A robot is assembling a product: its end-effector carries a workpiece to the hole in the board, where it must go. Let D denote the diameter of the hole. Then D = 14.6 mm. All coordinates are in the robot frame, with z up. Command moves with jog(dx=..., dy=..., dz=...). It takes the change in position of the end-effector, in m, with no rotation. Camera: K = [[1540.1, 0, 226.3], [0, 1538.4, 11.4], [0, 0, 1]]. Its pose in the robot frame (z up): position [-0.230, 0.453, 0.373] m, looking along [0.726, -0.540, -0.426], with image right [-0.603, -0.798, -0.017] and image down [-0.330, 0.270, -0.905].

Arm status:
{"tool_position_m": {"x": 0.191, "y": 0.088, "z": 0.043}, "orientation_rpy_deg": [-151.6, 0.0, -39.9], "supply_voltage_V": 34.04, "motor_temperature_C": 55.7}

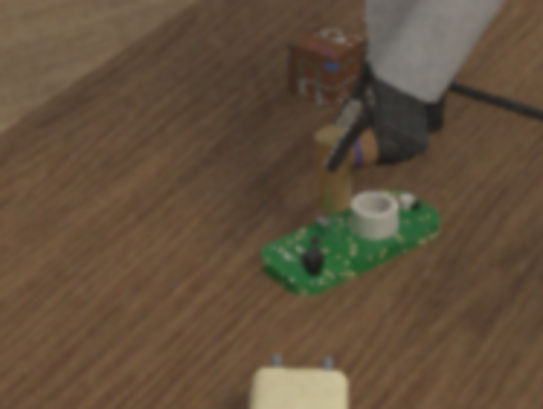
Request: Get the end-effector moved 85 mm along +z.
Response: jog(dx=0.000, dy=0.000, dz=0.085)
